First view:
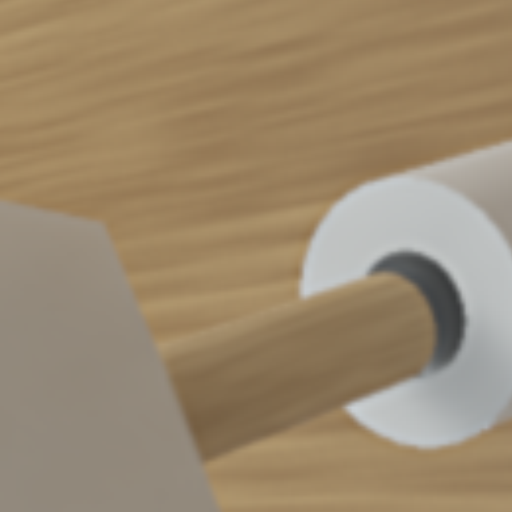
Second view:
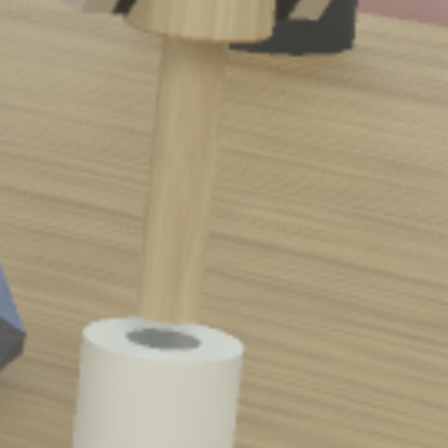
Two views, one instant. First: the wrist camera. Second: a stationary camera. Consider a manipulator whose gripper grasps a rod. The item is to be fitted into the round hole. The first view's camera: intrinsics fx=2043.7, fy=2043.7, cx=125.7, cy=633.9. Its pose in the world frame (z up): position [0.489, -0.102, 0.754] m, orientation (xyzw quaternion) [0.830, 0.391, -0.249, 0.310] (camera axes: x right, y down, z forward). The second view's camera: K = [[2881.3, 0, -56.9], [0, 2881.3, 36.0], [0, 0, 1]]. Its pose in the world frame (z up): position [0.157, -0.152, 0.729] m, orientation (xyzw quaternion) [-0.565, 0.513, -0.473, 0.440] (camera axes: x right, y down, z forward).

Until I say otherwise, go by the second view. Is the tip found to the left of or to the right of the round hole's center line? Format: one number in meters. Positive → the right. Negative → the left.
0.0001
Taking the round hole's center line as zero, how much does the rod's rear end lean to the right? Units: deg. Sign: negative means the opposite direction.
0
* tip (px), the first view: [388, 328]
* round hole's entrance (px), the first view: [410, 314]
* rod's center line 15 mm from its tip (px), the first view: [239, 383]
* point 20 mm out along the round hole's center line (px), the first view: [215, 388]
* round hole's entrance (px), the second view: [163, 339]
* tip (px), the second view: [167, 315]
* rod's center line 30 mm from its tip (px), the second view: [195, 43]
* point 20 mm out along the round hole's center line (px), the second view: [181, 159]
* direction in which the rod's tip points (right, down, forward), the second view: [-0.09, 0.98, 0.17]
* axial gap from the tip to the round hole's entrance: 0.0027 m
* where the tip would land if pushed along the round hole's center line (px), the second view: [164, 339]
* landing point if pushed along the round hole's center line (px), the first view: [411, 319]
